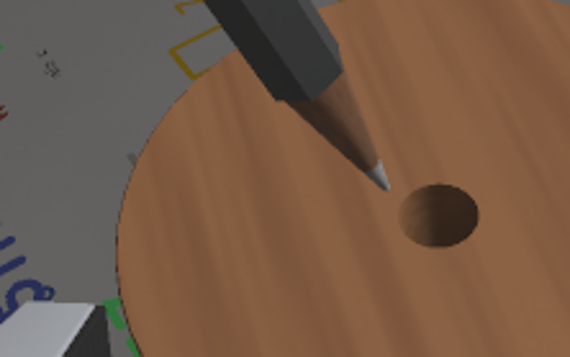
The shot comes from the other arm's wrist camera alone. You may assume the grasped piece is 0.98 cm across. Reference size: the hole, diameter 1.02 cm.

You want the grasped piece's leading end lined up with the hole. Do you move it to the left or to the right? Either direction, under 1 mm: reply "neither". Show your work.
Bottom at (386, 188), hole at (438, 215)
Gap along the axis ≈ 1.6 mm
Pushed straight in, it lands at (387, 196)
Its miss has a component of 49.5 px to the left
Scale that way ≈ 7.87 px/mm
Offset = 49.5 / 7.87 = 6.3 mm
Answer: Right
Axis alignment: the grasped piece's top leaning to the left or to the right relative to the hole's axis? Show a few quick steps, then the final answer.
Bottom at (386, 188)
30 mm back along its center line: (280, 32)
If it were straight, that would be at (370, 13)
The difference has a component of 92.3 px to the left
At about 9.17 px/mm, that's 92.3 / 9.17 = 10.1 mm
Its top leans asin(10.1 / 30) = 20° that way, so its bottom points to the right
Answer: Left
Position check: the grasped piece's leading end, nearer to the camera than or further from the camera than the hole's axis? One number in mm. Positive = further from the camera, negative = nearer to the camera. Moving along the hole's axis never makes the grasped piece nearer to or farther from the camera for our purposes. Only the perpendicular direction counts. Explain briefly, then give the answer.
Bottom at (386, 188), hole at (438, 215)
Gap along the axis ≈ 1.6 mm
Pushed straight in, it lands at (387, 196)
Its miss has a component of 22.3 px further from the camera
Scale that way ≈ 6.18 px/mm
Offset = 22.3 / 6.18 = 3.6 mm
Answer: 3.6
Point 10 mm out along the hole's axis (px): (436, 164)
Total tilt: 20°
